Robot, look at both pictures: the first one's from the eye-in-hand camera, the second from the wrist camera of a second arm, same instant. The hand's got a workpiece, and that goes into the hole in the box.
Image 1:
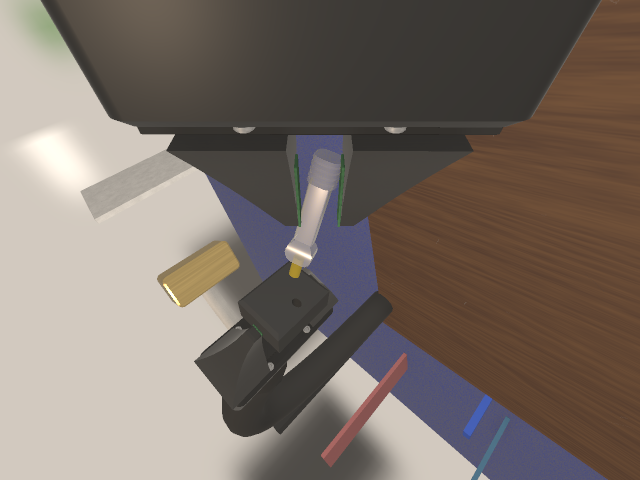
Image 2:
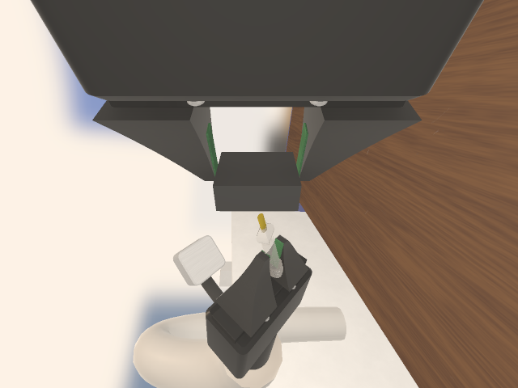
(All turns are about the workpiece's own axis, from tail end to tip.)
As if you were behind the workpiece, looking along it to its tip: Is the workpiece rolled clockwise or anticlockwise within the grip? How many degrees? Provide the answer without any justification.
20° clockwise
